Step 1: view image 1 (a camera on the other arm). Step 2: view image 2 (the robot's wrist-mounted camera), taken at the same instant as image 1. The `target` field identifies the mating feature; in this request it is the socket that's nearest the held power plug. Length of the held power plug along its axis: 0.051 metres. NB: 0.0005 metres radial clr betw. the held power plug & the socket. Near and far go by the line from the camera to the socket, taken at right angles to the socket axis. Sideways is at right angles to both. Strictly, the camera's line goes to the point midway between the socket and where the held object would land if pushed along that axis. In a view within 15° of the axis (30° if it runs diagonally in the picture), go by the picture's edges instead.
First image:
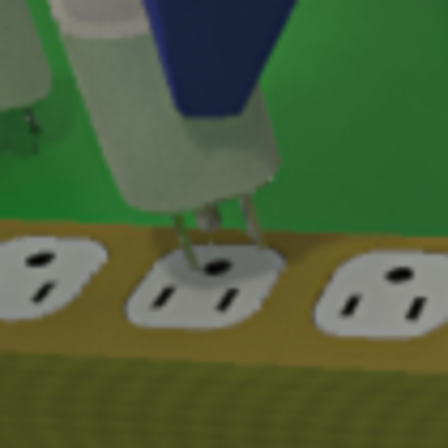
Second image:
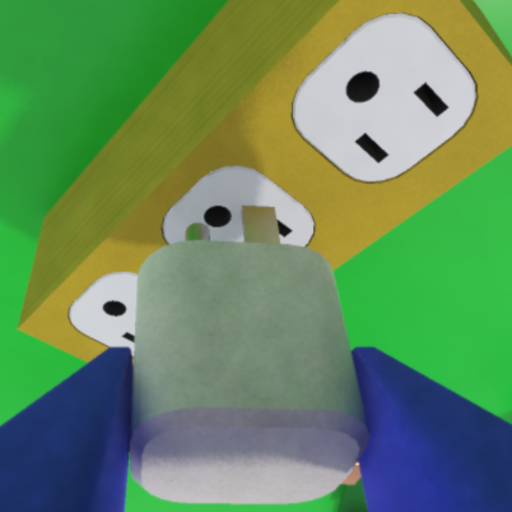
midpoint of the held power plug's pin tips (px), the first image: [219, 240]
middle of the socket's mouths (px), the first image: [205, 283]
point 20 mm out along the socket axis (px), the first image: [177, 191]
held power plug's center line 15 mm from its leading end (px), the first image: [197, 172]
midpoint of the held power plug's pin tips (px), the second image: [226, 231]
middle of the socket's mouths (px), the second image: [238, 230]
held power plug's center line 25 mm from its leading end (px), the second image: [235, 329]
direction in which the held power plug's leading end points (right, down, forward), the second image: [-0.03, -0.79, 0.62]
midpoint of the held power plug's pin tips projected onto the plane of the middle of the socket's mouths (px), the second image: [226, 211]
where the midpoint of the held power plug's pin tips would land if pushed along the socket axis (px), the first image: [227, 268]
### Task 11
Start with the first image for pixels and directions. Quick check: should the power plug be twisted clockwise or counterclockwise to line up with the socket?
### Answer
clockwise
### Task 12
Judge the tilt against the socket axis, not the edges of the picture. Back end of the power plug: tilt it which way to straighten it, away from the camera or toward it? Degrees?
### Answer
Away from the camera, 1.8°
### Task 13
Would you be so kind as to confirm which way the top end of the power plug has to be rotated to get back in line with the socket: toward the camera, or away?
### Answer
Away
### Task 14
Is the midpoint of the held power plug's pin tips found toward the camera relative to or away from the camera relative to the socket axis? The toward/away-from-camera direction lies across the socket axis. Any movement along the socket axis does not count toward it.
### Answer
away
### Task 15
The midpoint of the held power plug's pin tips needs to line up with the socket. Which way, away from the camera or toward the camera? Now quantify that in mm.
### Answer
3.7 mm toward
